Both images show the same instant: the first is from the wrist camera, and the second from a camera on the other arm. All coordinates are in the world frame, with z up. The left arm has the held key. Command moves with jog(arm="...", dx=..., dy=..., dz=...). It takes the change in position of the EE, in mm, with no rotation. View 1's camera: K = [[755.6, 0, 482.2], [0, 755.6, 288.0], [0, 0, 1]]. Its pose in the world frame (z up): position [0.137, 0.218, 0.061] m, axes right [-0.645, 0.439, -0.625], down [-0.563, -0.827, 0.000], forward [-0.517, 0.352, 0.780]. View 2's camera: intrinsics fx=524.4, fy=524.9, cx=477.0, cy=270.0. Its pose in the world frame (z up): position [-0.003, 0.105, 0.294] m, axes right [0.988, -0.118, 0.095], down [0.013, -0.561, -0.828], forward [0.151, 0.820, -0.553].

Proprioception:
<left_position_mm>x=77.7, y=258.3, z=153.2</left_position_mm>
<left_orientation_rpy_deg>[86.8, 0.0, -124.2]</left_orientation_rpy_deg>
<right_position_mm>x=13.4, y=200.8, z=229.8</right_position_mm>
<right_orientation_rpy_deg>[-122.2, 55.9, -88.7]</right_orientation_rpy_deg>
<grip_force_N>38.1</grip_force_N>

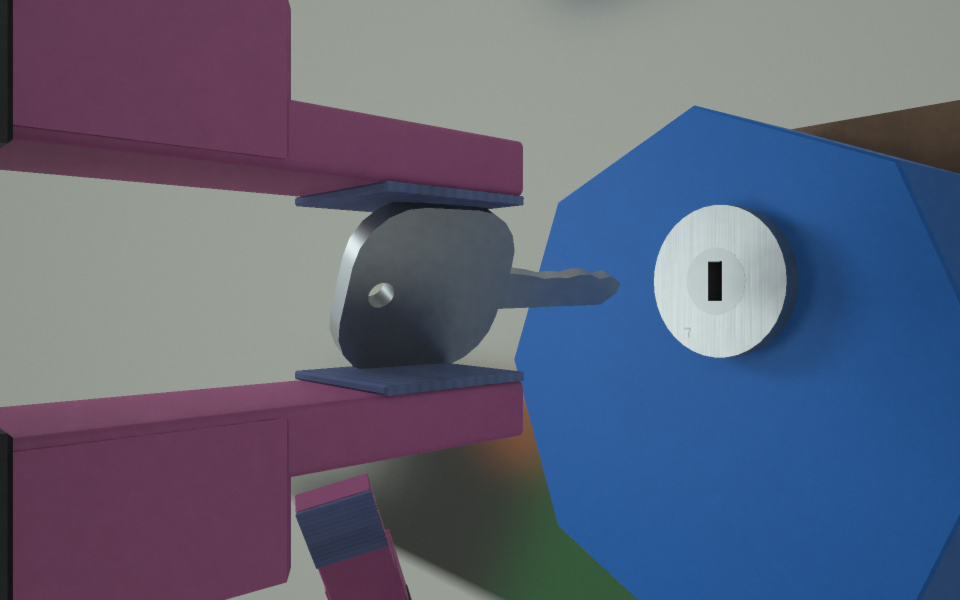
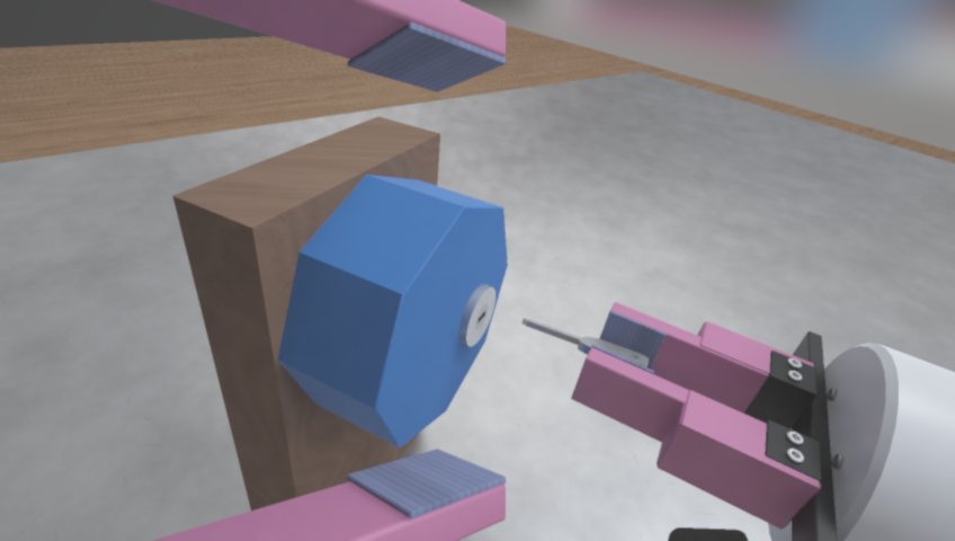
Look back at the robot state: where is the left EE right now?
x=77.7, y=258.3, z=153.2
